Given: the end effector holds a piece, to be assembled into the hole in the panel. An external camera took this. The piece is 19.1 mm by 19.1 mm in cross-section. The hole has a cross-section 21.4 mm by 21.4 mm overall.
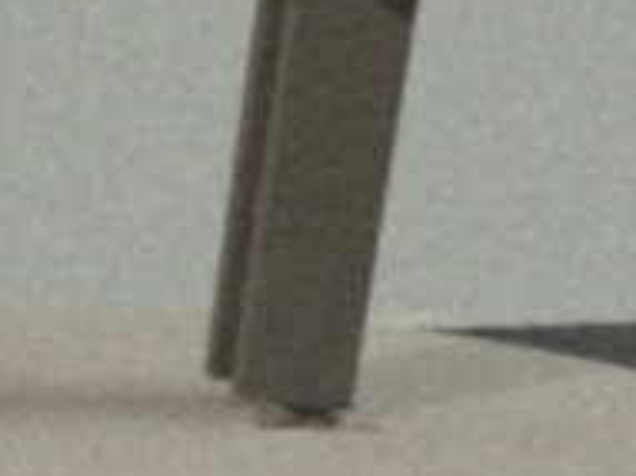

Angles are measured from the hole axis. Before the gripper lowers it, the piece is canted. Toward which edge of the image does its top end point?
Right

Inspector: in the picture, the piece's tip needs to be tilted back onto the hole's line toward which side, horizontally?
Right

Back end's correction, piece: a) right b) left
b

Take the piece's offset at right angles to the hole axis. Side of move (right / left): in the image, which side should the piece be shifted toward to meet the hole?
Right
